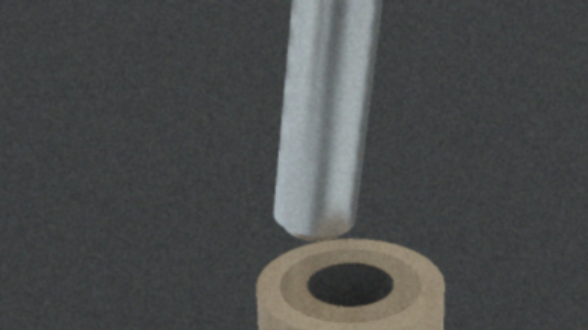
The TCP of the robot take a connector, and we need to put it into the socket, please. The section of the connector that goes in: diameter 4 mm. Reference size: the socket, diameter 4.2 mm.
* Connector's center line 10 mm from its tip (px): [334, 31]
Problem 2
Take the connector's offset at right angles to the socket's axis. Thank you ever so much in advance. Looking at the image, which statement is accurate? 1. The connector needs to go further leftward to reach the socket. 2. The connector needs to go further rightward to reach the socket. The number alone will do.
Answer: 2
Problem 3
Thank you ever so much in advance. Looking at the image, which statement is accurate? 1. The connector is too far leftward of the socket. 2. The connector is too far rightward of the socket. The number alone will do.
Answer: 1
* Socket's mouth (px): [350, 285]
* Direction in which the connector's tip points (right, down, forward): [-0.10, 0.80, 0.59]
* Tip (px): [313, 227]
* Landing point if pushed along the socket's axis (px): [314, 258]
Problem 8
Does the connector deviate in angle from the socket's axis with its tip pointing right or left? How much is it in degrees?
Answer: 7° left
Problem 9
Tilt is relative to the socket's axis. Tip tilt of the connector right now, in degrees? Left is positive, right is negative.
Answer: +7°
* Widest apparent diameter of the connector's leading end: 57 px
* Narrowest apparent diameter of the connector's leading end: 27 px
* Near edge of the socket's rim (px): [351, 307]
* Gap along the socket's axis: 1.8 mm
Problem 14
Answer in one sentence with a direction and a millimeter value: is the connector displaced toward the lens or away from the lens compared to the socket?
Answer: It is displaced 2.6 mm away from the lens.
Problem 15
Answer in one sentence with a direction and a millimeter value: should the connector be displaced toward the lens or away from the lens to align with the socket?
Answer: It should be displaced 2.6 mm toward the lens.
